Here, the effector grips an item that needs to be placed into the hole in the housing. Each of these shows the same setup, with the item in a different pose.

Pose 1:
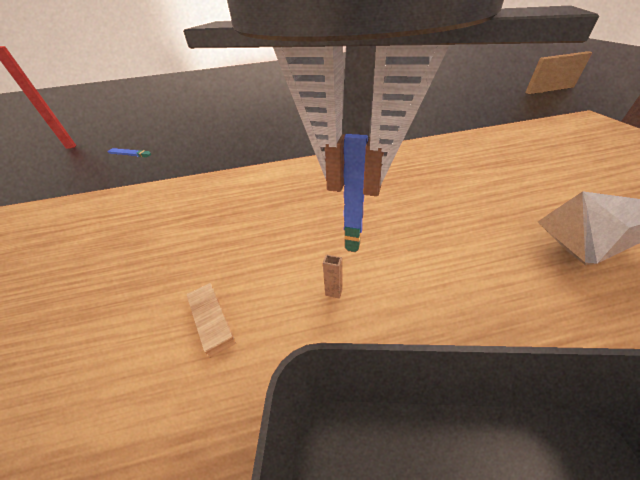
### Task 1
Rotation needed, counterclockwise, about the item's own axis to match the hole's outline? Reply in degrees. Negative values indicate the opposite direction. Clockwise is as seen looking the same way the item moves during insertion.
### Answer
0
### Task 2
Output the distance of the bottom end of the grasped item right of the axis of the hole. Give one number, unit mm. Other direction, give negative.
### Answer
13
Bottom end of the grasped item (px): (352, 250)
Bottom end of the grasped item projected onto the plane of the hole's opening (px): (351, 263)

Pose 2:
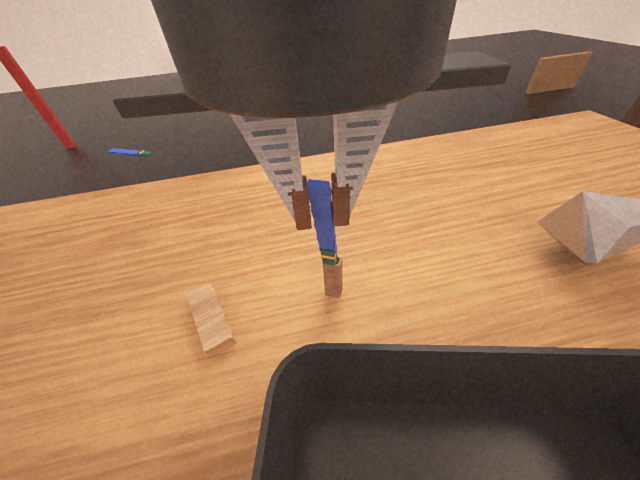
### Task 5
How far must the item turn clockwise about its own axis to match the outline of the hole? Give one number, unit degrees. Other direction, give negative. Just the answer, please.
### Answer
2
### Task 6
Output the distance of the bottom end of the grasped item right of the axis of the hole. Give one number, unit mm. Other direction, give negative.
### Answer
-1
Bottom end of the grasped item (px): (330, 263)
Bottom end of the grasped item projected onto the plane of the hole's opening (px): (330, 264)

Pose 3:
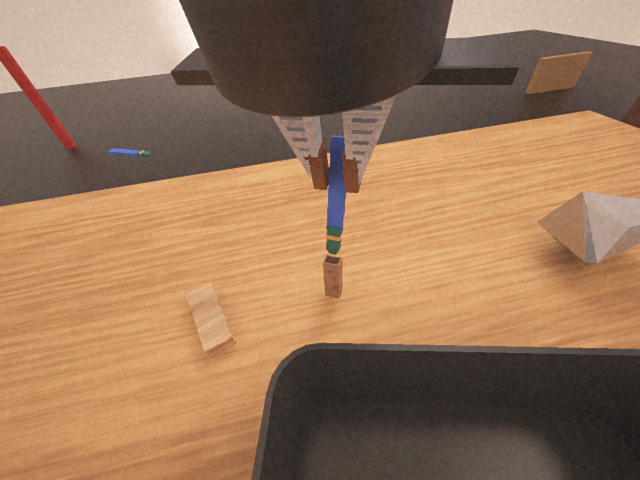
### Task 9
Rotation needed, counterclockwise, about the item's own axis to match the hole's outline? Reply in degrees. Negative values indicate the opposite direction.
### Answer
1
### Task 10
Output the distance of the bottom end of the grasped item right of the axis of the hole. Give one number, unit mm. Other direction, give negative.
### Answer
1
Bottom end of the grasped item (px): (333, 253)
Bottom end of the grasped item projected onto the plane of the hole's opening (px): (333, 258)

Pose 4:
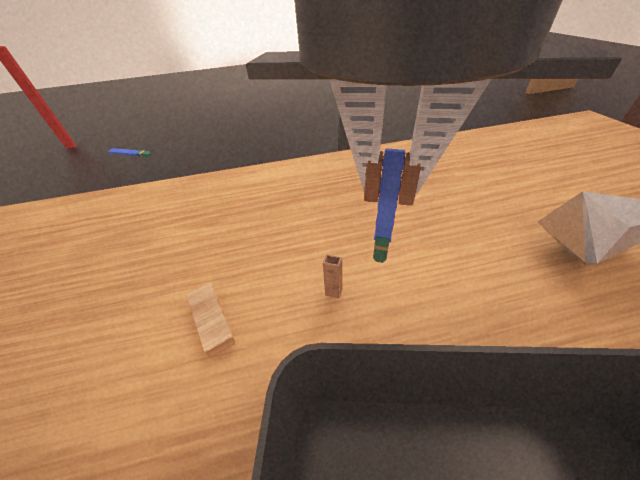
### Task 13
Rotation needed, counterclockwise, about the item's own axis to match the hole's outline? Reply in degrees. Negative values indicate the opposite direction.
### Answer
0
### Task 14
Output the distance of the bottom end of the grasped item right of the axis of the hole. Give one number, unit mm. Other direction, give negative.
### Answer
31
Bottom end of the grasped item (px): (379, 260)
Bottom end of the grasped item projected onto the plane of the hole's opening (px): (379, 261)

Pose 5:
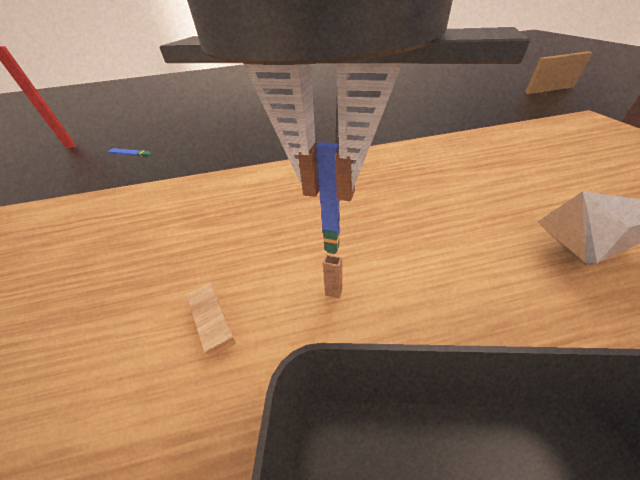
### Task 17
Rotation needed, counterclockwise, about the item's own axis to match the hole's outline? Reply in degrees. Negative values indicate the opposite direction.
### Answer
0
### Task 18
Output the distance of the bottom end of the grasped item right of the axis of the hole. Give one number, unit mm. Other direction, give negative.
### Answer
0
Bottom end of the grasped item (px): (332, 252)
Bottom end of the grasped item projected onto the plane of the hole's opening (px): (332, 260)
